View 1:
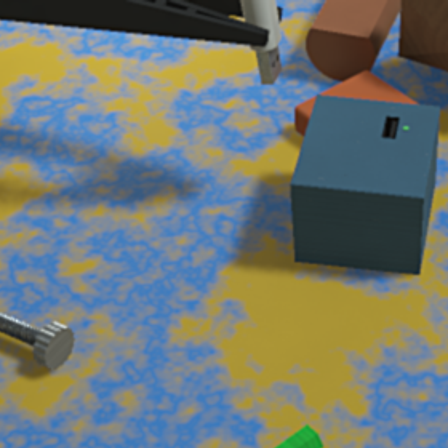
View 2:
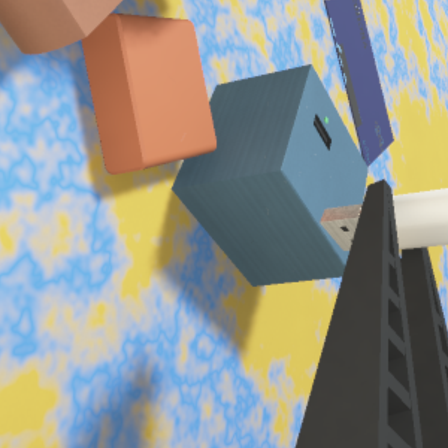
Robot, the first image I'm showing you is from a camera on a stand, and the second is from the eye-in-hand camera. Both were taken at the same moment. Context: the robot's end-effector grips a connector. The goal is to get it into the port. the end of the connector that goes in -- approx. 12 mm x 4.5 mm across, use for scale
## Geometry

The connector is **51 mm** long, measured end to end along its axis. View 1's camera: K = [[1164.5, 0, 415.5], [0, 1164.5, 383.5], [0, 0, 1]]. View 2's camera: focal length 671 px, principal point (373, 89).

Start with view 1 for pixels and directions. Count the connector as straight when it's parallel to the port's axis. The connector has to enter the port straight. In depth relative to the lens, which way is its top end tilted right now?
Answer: Away from the lens
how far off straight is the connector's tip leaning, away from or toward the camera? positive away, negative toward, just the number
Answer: -10°
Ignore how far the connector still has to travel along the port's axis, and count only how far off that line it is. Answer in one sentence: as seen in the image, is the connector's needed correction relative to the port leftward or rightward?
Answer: Its needed correction is rightward.
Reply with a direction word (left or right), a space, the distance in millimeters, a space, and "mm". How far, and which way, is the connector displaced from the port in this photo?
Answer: left 40.2 mm
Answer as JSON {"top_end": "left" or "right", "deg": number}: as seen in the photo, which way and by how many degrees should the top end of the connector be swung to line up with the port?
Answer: {"top_end": "right", "deg": 6}
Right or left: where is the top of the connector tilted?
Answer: left
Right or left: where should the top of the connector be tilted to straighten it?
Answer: right
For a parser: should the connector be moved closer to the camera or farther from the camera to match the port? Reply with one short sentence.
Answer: It should be moved closer to the camera.
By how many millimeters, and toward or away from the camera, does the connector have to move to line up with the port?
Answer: 11.6 mm toward the camera.
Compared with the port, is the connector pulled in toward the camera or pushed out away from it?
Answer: Pushed out
